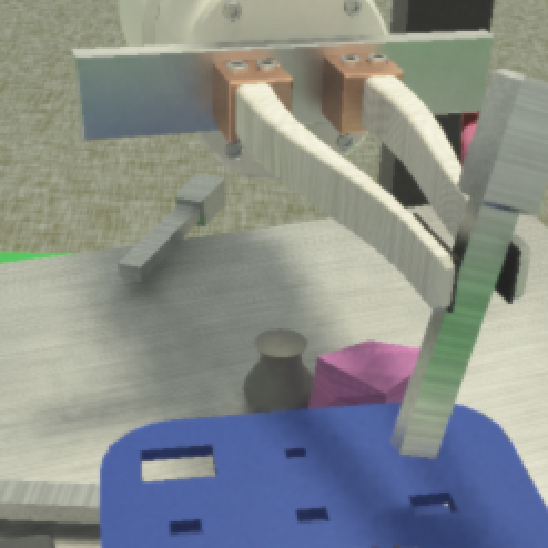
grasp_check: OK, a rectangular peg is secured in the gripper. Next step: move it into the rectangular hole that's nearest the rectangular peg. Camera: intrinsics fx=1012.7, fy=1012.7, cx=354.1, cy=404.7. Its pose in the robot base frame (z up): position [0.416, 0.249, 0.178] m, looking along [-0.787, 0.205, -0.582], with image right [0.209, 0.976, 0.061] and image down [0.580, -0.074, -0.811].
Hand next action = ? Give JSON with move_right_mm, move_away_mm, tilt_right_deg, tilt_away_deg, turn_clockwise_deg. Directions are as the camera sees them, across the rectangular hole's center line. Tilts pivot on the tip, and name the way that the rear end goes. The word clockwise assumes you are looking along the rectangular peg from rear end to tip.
{"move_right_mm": 5.7, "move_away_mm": -1.0, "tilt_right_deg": -11, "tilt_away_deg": -16, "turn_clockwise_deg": 4}
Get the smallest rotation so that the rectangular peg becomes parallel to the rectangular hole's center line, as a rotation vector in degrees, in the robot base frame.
[16, 12, 0]
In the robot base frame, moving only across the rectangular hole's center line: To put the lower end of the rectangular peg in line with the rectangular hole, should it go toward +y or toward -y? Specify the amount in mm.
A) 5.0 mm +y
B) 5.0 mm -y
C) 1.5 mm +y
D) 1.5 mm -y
A
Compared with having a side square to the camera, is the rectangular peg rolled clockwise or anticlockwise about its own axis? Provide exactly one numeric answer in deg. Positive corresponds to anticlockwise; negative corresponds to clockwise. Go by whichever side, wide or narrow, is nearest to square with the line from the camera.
29
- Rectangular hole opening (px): [432, 503]
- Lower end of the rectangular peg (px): [412, 450]
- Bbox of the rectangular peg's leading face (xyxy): [389, 441, 435, 458]
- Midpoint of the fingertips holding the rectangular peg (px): [485, 282]
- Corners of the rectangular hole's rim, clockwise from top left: [408, 496], [449, 492], [457, 511], [415, 515]
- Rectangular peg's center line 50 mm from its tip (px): [489, 219]
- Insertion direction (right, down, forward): [-0.06, 0.81, 0.58]
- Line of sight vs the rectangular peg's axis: 69°
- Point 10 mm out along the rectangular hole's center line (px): [437, 467]
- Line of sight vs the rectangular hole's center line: 49°
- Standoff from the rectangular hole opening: 13.0 mm
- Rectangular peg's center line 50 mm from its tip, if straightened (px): [438, 231]
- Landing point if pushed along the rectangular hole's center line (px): [407, 497]
